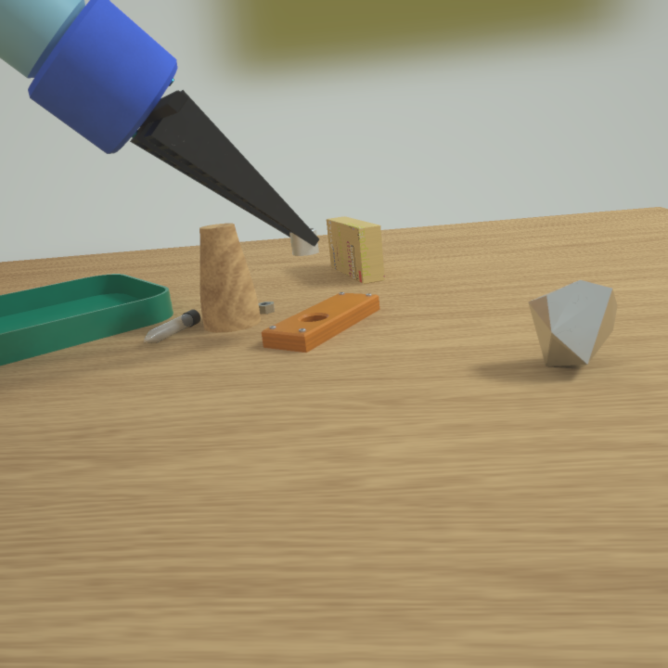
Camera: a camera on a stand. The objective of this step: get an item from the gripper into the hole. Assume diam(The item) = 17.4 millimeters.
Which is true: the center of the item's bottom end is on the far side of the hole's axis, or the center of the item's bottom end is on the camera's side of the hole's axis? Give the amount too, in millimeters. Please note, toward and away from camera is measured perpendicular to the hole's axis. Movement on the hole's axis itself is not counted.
Unclear from this view: somewhere between 3 mm to the camera's side and 7 mm to the far side. A closer look or another angle would help.

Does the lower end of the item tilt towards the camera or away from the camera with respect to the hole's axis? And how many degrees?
0 deg
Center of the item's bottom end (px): x=305, y=253
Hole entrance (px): x=313, y=317
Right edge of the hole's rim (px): x=326, y=315
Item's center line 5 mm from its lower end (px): x=304, y=245
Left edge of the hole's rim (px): x=300, y=318
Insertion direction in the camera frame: [0.10, 0.95, 0.30]
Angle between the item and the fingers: 46 deg
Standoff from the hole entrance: 44 mm
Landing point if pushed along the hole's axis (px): x=313, y=317
